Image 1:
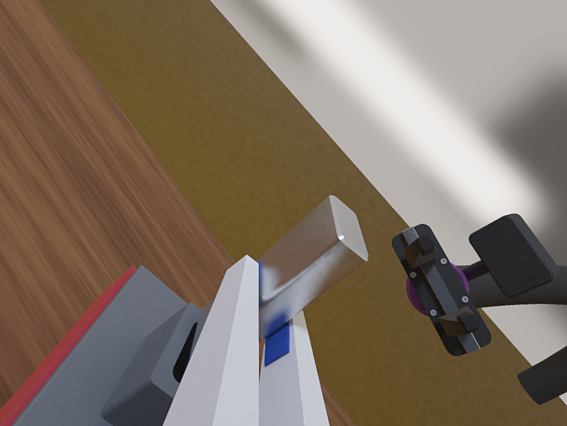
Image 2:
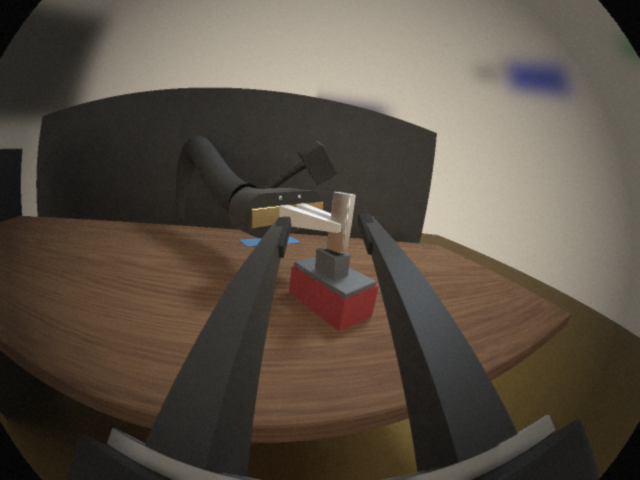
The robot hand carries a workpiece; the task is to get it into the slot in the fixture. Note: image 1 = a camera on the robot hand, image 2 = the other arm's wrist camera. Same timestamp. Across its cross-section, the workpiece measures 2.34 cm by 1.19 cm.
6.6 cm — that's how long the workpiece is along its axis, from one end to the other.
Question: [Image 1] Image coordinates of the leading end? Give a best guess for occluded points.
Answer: [208, 340]
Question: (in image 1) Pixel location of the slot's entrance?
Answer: [199, 357]
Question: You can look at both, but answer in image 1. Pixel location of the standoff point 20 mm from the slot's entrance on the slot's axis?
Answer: [239, 329]
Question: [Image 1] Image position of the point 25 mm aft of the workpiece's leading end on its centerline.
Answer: [254, 302]
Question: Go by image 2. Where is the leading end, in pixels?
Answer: [336, 250]
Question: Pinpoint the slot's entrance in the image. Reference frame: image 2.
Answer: [333, 251]
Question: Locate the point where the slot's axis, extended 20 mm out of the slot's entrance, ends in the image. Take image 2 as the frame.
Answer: [334, 235]
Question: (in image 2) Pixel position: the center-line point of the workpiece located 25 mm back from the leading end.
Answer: [339, 229]
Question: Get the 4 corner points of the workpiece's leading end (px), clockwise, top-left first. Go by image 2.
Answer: [326, 248], [332, 247], [346, 252], [341, 254]
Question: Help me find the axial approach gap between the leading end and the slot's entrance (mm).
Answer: 2.9
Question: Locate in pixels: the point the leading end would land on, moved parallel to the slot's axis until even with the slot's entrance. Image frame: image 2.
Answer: [336, 253]
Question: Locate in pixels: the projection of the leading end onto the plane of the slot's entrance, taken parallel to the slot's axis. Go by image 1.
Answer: [202, 344]
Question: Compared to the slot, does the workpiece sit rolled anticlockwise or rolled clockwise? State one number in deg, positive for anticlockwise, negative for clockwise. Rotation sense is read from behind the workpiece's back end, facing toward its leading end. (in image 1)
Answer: +9
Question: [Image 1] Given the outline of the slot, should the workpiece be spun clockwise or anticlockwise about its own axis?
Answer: clockwise
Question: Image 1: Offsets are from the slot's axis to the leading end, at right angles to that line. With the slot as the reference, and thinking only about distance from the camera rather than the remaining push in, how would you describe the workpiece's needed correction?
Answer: Closer to the camera
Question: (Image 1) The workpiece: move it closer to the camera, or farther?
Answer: Closer
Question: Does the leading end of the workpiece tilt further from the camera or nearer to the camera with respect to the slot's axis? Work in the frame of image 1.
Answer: further
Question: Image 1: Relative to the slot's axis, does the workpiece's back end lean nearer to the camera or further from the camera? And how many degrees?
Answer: 2° nearer
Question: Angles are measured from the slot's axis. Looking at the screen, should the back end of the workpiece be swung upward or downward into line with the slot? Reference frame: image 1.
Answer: downward
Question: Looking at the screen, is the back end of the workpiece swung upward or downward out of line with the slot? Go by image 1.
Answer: upward
